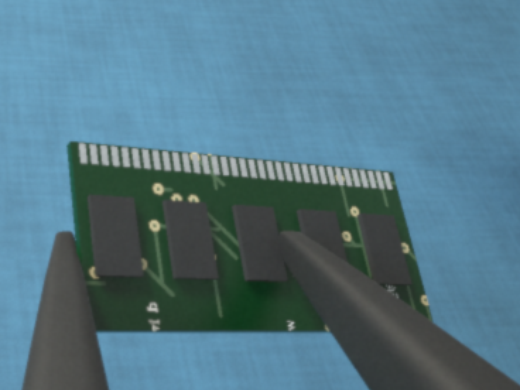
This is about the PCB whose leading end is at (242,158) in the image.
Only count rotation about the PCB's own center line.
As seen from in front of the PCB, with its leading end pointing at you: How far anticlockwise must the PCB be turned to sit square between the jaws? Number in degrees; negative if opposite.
-18
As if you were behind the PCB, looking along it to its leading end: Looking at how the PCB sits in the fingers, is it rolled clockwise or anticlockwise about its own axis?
Clockwise
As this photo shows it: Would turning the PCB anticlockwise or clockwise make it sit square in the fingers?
Anticlockwise
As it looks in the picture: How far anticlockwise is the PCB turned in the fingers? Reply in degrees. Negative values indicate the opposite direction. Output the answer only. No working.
-18
